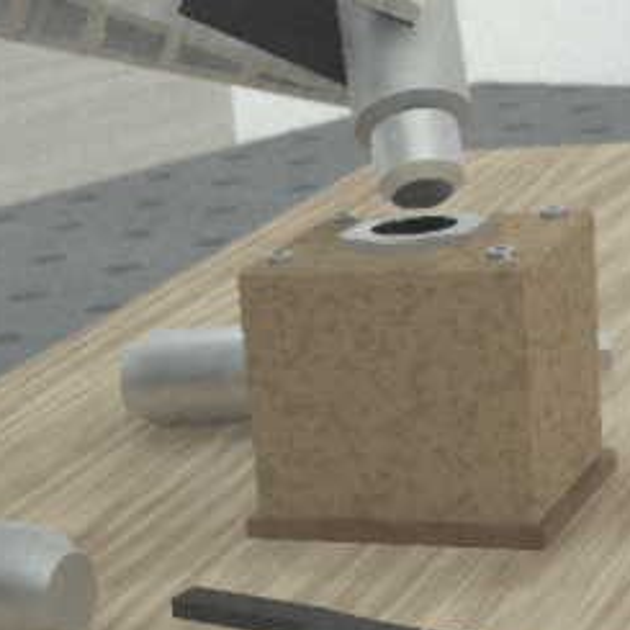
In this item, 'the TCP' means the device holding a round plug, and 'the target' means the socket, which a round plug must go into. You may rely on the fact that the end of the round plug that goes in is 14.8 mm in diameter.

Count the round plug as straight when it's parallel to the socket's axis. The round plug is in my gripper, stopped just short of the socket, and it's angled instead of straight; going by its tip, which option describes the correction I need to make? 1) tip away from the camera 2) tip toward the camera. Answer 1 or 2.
1

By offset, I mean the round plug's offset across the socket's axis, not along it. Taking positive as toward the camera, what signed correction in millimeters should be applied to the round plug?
-4.0 mm

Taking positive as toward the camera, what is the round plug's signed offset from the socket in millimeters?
+4.0 mm

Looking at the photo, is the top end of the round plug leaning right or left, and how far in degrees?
Left, 4°

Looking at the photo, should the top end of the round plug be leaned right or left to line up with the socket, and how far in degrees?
Right, 4°
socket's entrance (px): (414, 226)
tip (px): (422, 194)
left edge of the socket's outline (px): (370, 230)
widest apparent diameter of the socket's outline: 89 px
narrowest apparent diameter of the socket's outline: 17 px
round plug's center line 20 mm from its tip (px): (408, 90)
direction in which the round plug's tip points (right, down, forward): [0.08, 0.96, -0.28]
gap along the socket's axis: 6.0 mm
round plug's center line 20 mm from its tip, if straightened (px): (415, 72)
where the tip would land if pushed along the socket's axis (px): (424, 229)
